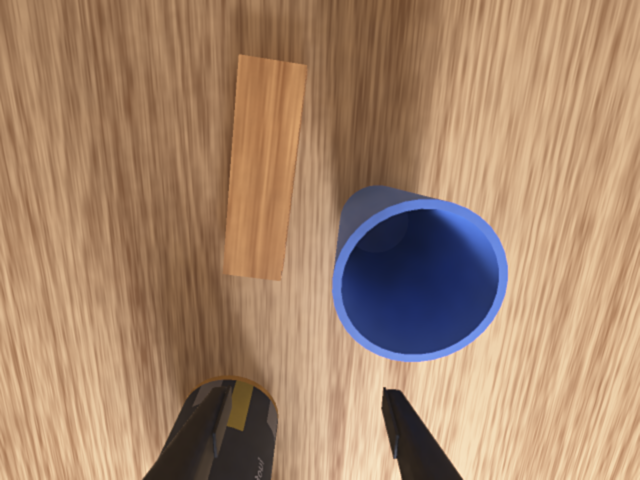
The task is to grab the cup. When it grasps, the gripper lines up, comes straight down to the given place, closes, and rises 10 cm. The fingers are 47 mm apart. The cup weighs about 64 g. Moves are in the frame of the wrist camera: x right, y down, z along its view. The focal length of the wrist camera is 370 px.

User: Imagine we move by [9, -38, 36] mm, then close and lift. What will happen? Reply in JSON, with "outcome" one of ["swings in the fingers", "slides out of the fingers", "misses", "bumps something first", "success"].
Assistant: {"outcome": "success"}

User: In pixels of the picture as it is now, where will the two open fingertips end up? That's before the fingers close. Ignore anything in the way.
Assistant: [275, 264] and [389, 267]

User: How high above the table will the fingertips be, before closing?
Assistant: 96 mm

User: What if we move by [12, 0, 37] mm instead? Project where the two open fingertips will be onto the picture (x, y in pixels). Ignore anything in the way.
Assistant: [282, 357] and [395, 359]

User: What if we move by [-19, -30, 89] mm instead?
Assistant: [235, 273] and [320, 275]

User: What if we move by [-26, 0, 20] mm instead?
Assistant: [173, 372] and [301, 373]

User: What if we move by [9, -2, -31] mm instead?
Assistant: [237, 446] and [443, 447]
